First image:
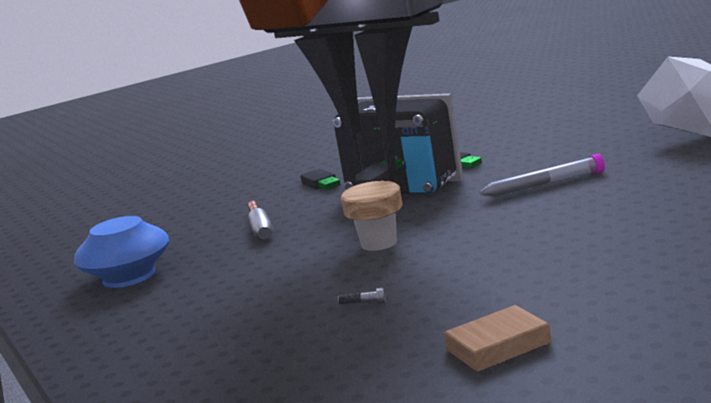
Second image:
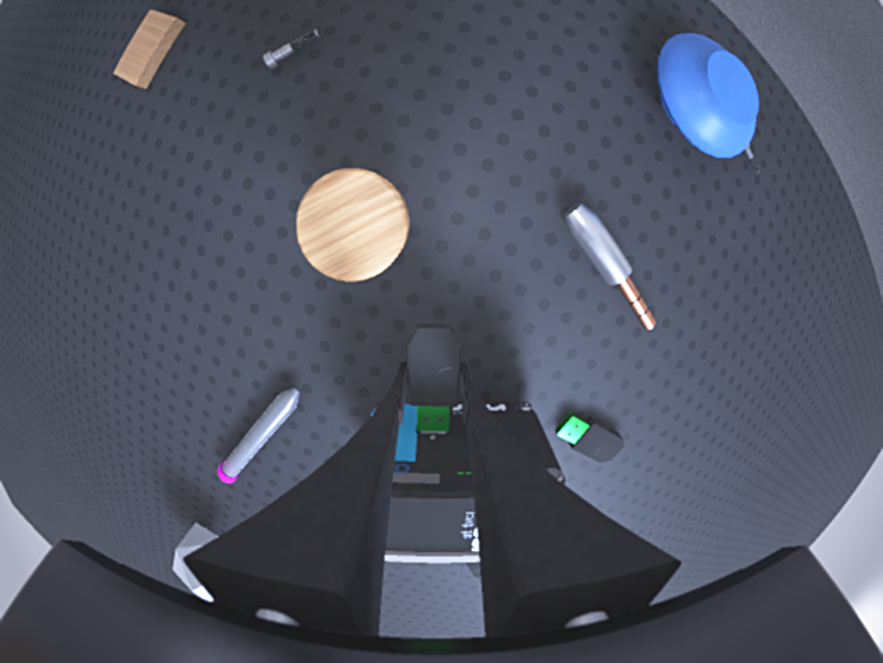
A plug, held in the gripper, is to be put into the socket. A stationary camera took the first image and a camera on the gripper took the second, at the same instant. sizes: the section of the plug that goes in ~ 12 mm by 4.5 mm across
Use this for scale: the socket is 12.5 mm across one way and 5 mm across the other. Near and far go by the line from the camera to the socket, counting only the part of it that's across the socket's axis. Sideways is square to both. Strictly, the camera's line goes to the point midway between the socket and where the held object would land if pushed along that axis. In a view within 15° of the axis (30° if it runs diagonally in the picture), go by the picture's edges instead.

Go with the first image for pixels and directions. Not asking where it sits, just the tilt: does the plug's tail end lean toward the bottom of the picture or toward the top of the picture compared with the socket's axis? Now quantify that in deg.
0°

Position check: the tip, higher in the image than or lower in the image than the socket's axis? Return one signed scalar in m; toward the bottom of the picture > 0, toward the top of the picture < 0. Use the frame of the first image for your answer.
-0.002

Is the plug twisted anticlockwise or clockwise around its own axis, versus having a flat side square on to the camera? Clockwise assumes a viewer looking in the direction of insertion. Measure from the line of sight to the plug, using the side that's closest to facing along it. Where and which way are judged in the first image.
clockwise

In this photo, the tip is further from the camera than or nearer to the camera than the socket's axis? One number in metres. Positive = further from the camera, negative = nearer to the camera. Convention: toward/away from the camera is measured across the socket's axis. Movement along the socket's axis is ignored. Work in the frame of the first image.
-0.001

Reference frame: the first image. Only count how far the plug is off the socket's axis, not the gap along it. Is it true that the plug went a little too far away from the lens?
No

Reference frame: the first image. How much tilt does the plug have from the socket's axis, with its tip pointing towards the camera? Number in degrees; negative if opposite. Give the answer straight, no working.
0

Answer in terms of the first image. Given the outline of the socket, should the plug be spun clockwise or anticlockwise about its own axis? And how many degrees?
0°
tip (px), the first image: [394, 162]
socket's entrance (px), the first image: [397, 164]
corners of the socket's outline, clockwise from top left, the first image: [388, 161], [404, 161], [406, 168], [389, 168]
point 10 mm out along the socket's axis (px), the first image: [389, 169]
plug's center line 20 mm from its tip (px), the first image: [379, 172]
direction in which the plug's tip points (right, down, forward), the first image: [0.50, -0.35, 0.79]
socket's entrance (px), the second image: [433, 429]
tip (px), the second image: [433, 428]
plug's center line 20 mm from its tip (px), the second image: [433, 382]
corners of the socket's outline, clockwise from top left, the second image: [417, 425], [448, 426], [449, 433], [416, 433]
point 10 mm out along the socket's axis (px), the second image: [433, 408]
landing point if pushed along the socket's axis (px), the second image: [432, 433]
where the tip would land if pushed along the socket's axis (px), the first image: [396, 161]
